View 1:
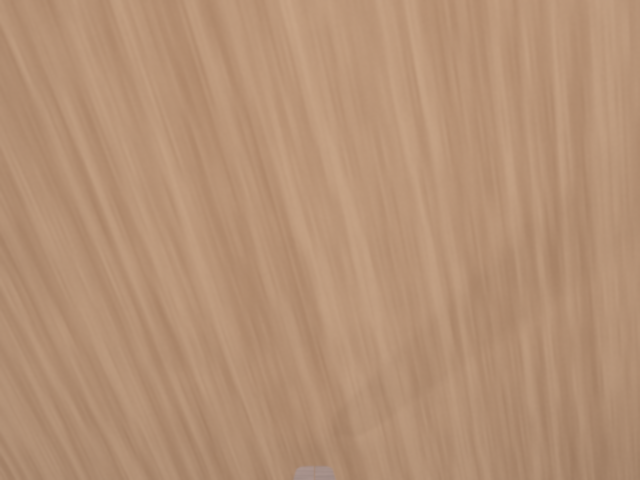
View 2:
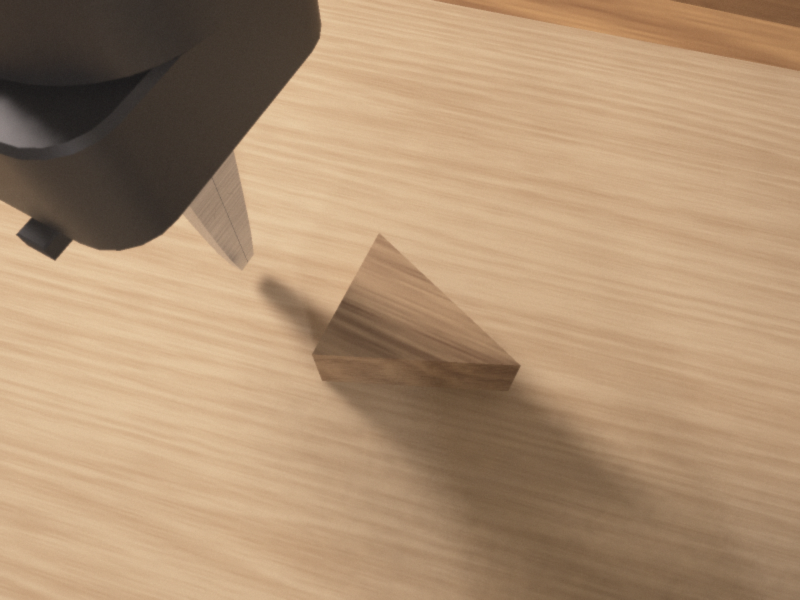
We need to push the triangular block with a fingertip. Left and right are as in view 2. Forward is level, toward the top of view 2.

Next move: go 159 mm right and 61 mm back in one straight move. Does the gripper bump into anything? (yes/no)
yes
